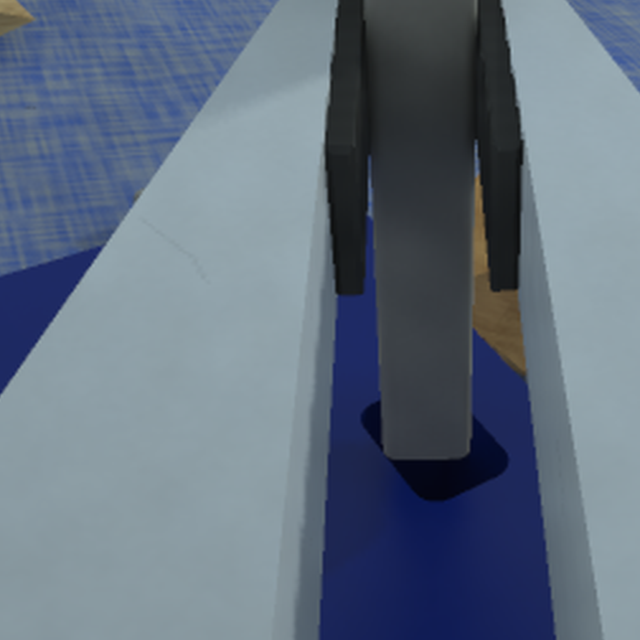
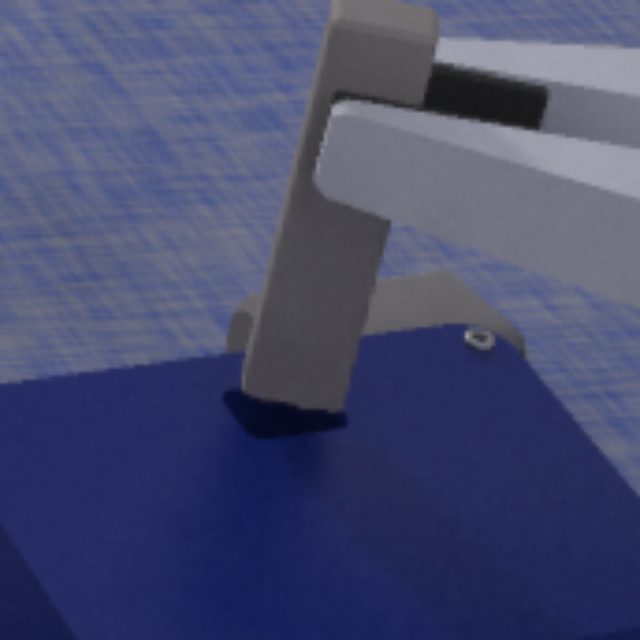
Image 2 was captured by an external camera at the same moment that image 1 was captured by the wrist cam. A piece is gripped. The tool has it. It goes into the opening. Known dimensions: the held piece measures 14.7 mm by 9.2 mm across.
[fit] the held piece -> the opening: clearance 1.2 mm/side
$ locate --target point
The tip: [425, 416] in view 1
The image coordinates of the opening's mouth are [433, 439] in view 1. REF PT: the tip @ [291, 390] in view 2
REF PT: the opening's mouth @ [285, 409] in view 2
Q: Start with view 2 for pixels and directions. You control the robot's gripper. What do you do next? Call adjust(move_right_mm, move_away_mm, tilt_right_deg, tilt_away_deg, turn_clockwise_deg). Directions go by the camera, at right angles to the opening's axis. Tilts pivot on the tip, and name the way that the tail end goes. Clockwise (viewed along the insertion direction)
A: adjust(-0.2, 0.7, 1, -1, -30)
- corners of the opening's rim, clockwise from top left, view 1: [351, 411], [438, 375], [519, 466], [427, 509]
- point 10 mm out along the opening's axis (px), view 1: [431, 379]
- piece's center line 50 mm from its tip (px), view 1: [420, 19]
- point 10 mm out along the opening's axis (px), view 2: [300, 354]
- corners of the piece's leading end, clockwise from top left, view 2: [248, 366], [336, 383], [335, 413], [247, 396]
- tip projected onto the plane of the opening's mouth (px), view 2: [285, 412]
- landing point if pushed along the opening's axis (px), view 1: [426, 439]
